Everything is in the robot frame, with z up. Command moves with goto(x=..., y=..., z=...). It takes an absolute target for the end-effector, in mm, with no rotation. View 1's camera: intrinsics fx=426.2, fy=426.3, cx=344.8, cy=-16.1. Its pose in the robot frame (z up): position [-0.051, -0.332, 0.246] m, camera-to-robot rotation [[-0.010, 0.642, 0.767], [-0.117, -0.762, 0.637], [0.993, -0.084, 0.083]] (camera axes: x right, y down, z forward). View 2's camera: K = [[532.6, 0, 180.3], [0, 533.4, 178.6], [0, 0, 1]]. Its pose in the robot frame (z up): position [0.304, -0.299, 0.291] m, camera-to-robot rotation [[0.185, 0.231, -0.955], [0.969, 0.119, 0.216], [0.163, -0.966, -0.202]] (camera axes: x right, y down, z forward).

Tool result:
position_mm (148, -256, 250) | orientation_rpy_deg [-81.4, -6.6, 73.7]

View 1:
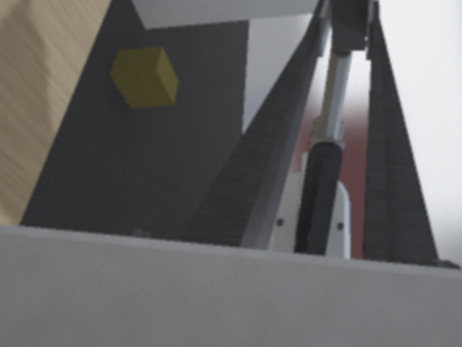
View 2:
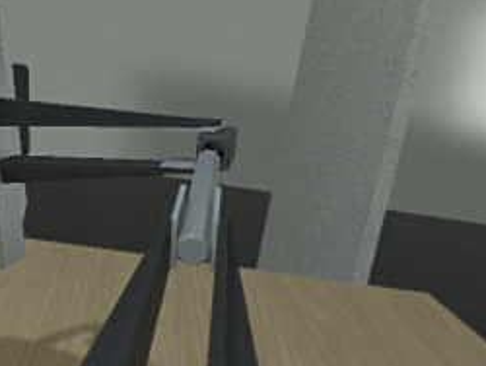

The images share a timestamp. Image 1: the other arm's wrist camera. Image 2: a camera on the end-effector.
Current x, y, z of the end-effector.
(148, -256, 250)
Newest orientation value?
[-81.4, -6.6, 73.7]
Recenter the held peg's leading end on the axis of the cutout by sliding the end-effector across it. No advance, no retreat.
goto(x=148, y=-255, z=252)
